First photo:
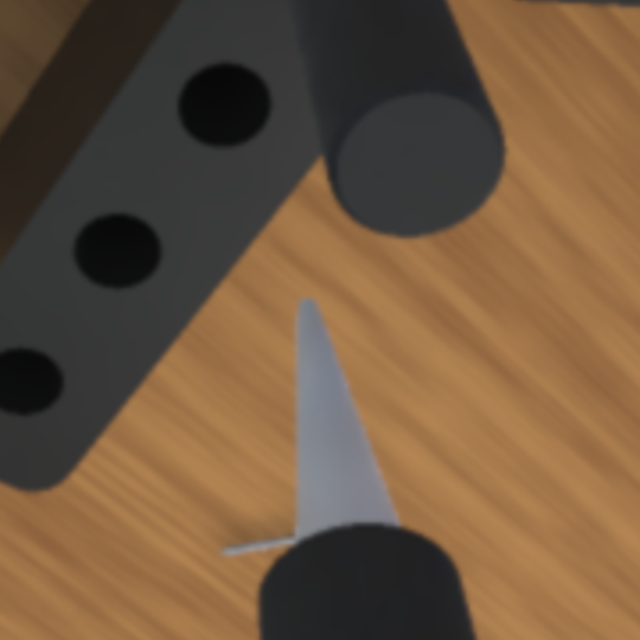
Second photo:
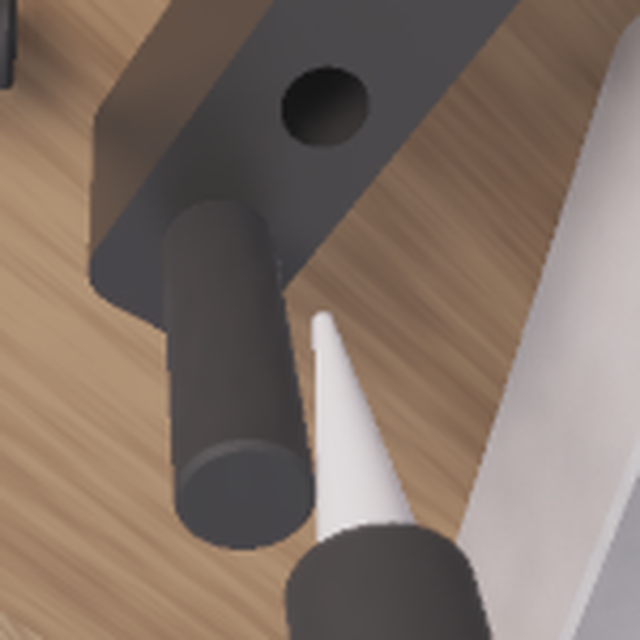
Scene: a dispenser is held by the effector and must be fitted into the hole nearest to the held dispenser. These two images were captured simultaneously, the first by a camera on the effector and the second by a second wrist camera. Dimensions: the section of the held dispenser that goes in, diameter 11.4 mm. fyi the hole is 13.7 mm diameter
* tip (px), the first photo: x=307, y=306
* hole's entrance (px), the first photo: x=224, y=106
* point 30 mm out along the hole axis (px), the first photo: x=237, y=209
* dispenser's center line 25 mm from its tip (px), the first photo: x=331, y=440
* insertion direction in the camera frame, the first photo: [0.00, -0.56, 0.83]
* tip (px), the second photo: x=323, y=320
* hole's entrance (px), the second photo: x=324, y=107
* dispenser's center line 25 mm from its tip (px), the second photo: x=349, y=445
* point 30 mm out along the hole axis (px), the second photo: x=349, y=201
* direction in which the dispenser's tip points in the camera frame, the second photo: [0.00, -0.56, 0.83]
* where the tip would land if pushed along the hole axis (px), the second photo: x=282, y=121
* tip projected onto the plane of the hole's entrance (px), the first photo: x=269, y=92
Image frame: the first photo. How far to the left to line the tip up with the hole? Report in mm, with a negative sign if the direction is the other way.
+6.8
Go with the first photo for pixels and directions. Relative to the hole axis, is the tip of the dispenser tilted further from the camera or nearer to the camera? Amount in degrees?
0°
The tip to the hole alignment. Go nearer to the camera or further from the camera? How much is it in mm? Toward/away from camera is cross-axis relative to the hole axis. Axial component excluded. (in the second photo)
0.4 mm nearer
